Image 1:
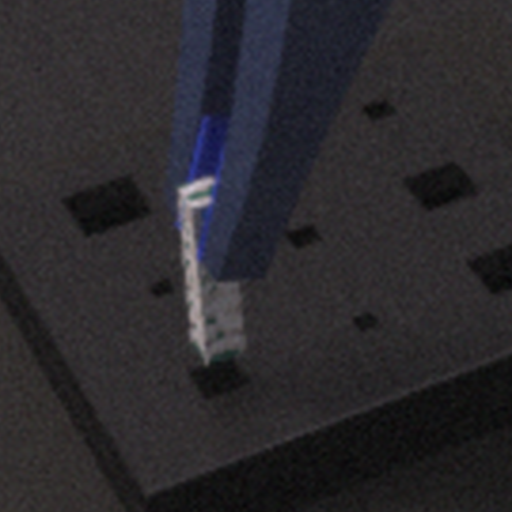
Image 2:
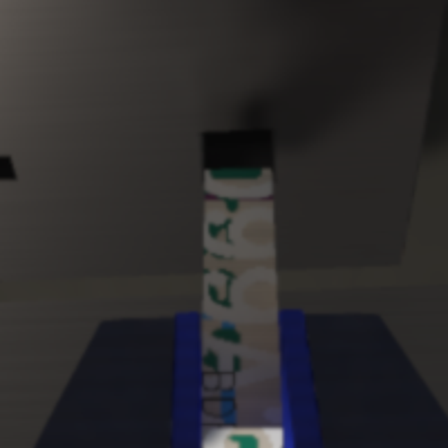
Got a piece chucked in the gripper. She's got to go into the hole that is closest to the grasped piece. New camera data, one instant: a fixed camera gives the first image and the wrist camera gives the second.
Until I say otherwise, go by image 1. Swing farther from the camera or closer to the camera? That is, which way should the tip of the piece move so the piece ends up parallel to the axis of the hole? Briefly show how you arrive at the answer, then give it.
Tip at (218, 347)
30 mm back along its center line: (204, 200)
If it were straight, that would be at (198, 205)
The difference has a component of 3.6 px farther from the camera
At about 3.62 px/mm, that's 3.6 / 3.62 = 1.0 mm
Its rear end leans asin(1.0 / 30) = 2° that way, so its tip points closer to the camera
Answer: farther
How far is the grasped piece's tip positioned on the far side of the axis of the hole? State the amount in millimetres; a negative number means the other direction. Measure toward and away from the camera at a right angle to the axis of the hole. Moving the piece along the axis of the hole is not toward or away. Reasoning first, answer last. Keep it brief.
Image 1: tip at (218, 347), hole at (219, 376)
Image 2: tip at (238, 192), hole at (239, 157)
Let g be the gap along the axis, d the offset away from image 1's camera, and s the offset to the right in image 1
s ≈ 0.6 mm
In image 1 it looks 4.9 mm out along the axis: 0.77 g + 0.63 d = 4.9
In image 2 it looks -0.3 mm across the axis (right is positive): -0.95 d + 0.3 s = -0.3
Solving: g = 6.0 mm, d = 0.5 mm
Answer: 0.5
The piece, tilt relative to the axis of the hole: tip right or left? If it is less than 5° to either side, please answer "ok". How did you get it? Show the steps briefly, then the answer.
Tip at (218, 347)
30 mm back along its center line: (204, 200)
If it were straight, that would be at (198, 205)
The difference has a component of 6.1 px right
At about 5.99 px/mm, that's 6.1 / 5.99 = 1.0 mm
Its rear end leans asin(1.0 / 30) = 2° that way, so its tip points left
Answer: ok
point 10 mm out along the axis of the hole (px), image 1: (212, 330)
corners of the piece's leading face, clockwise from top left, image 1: (192, 341), (230, 329), (245, 352), (206, 364)
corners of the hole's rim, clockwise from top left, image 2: (201, 134), (274, 130), (274, 180), (205, 183)
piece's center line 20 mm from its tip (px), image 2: (240, 341)
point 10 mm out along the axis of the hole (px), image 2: (242, 225)
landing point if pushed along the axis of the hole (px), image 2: (236, 153)
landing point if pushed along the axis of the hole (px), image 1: (222, 374)
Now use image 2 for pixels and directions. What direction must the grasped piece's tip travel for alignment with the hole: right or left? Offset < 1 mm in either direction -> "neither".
neither
